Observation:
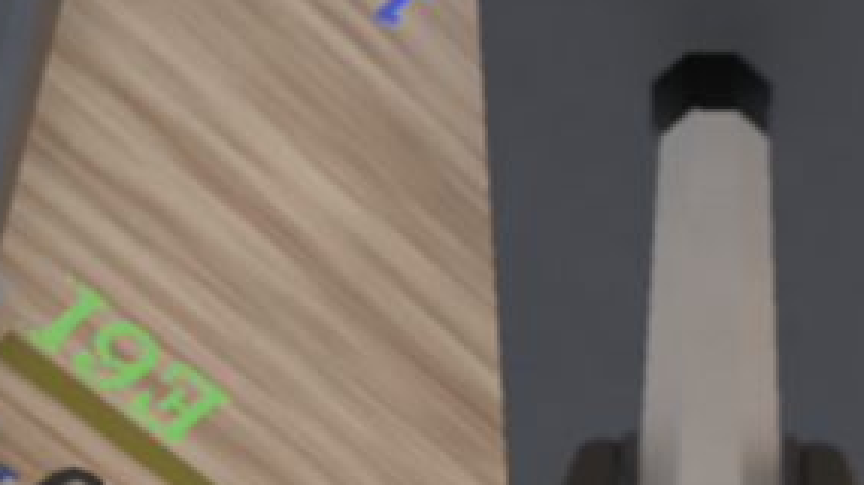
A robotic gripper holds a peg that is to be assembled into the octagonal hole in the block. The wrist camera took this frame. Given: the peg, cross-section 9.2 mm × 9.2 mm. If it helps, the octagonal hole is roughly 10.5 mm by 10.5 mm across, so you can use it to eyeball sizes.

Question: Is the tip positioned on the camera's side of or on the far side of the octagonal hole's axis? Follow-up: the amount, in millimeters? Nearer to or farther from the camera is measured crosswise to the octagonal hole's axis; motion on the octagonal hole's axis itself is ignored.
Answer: 0.4 mm to the far side

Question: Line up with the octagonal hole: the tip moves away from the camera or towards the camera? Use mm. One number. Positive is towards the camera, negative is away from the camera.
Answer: 0.4

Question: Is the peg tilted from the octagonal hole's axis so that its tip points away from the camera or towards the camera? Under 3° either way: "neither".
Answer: neither

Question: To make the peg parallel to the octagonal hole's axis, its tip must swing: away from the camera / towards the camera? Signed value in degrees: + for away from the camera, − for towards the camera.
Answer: 0

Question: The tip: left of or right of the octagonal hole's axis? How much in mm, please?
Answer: 0.4 mm right
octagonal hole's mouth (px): (710, 107)
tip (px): (714, 159)
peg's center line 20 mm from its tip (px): (712, 287)
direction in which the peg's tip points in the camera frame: [0.00, -0.58, 0.82]
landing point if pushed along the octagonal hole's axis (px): (714, 112)
